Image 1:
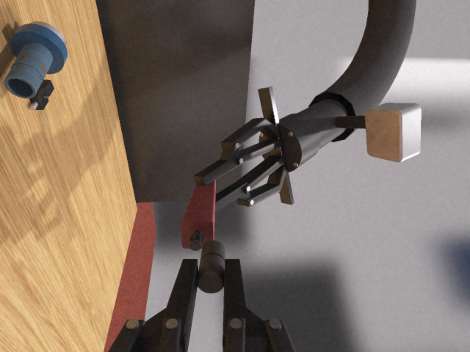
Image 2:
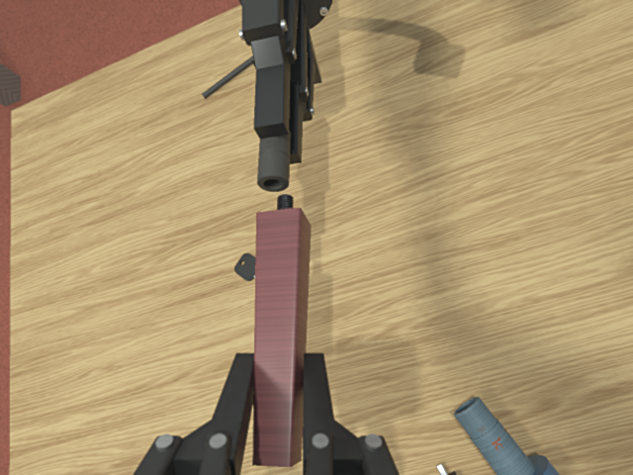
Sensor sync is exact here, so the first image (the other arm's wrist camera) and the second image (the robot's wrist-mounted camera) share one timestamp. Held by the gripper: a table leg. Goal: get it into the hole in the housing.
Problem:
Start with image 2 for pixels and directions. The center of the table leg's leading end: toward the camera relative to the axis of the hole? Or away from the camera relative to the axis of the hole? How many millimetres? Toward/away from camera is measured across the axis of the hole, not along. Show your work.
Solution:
Image 2: tip at x=285, y=197, hole at x=273, y=184
Image 1: tip at x=195, y=245, hole at x=213, y=249
Let g be the gap along the axis, d the offset away from image 2's camera, and s the offset to the right in image 2
s ≈ 5.9 mm
In image 2 it looks 5.9 mm out along the axis: 0.86 g + 0.52 d - 0.01 s = 5.9
In image 1 it looks -11.5 mm across the axis (right is positive): -0.91 d - 0.42 s = -11.5
Solving: g = 0.9 mm, d = 9.9 mm
Answer: away, 9.9 mm

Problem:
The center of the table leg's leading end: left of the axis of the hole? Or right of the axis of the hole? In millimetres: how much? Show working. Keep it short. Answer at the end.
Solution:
Tip at x=285, y=197, hole at x=273, y=184
Gap along the axis ≈ 0.9 mm
Pushed straight in, it lands at x=285, y=196
Its miss has a component of 12.8 px right
Scale that way ≈ 2.18 px/mm
Offset = 12.8 / 2.18 = 5.9 mm
Answer: right, 5.9 mm

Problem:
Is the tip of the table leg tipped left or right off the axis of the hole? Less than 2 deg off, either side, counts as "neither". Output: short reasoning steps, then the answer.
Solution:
Tip at x=285, y=197
50 mm back along its center line: x=282, y=301
If it were straight, that would be at x=282, y=301
The difference has a component of 0.0 px left
At about 2.38 px/mm, that's 0.0 / 2.38 = 0.0 mm
Its rear end leans asin(0.0 / 50) = 0° that way
Answer: neither
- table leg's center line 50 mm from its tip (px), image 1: x=202, y=207
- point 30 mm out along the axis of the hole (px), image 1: x=216, y=224
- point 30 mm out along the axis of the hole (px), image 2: x=270, y=246
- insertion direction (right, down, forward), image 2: [0.00, -0.93, 0.38]
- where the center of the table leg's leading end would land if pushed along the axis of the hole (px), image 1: x=195, y=246
